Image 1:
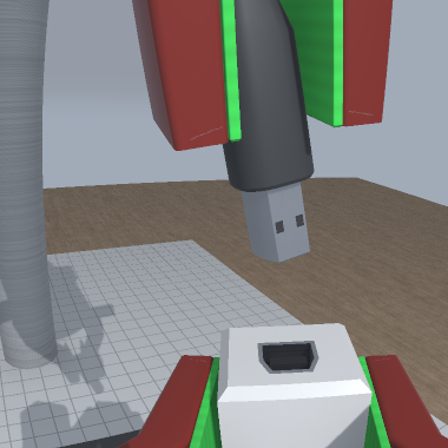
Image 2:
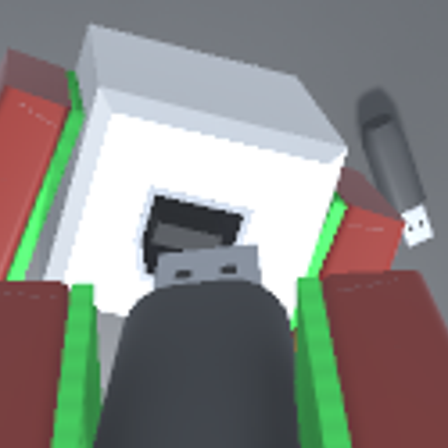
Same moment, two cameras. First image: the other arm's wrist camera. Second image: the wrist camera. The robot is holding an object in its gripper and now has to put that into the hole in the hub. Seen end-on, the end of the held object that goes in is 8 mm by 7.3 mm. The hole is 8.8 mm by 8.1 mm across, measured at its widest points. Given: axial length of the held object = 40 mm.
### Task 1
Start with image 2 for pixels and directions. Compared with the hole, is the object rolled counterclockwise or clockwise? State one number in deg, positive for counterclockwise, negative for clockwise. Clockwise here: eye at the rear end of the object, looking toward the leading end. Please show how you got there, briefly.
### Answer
Across its leading end, its midline runs from (165, 293) to (262, 283)
Matched to the hole, that would run from (167, 275) to (261, 301)
So it's rolled about 24° counterclockwise
Answer: 24
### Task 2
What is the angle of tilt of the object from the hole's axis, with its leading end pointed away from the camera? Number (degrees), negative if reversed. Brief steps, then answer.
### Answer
Leading end at (214, 288)
20 mm back along its center line: (204, 393)
If it were straight, that would be at (248, 399)
The difference has a component of 17.1 px toward the camera
At about 12.55 px/mm, that's 17.1 / 12.55 = 1.4 mm
Its rear end leans asin(1.4 / 20) = 4° that way, so its leading end points away from the camera
Answer: 4
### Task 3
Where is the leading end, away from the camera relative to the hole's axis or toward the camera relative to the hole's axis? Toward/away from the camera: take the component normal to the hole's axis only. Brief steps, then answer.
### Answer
Image 2: leading end at (214, 288), hole at (188, 242)
Image 1: leading end at (283, 251), hole at (288, 356)
Let g be the gap along the axis, d the offset away from image 2's camera, and s the offset to the right in image 2
s ≈ 1.0 mm
In image 2 it looks 4.2 mm out along the axis: 0.37 g + 0.93 d - 0.01 s = 4.2
In image 1 it looks 16.8 mm out along the axis: 0.83 g - 0.45 d + 0.34 s = 16.8
Solving: g = 18.3 mm, d = -2.8 mm
Answer: Toward
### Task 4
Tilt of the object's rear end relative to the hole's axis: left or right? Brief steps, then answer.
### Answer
Leading end at (214, 288)
20 mm back along its center line: (204, 393)
If it were straight, that would be at (248, 399)
The difference has a component of 40.4 px left
At about 14.66 px/mm, that's 40.4 / 14.66 = 2.8 mm
Its rear end leans asin(2.8 / 20) = 8° that way, so its leading end points right
Answer: Left
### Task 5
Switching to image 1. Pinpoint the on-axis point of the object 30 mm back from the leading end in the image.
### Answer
(253, 63)
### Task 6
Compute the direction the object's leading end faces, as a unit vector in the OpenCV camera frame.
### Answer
[0.15, 0.93, 0.34]
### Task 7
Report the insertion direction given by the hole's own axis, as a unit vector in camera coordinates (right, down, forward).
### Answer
[-0.01, 0.95, 0.32]
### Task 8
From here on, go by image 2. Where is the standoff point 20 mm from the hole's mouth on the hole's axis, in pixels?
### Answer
(213, 329)
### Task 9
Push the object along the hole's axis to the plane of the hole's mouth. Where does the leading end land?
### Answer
(190, 213)
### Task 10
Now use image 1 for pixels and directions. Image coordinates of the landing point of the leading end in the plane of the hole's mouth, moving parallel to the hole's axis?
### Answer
(283, 347)
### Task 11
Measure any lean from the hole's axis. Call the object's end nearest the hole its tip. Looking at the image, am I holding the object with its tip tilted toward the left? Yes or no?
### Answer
No
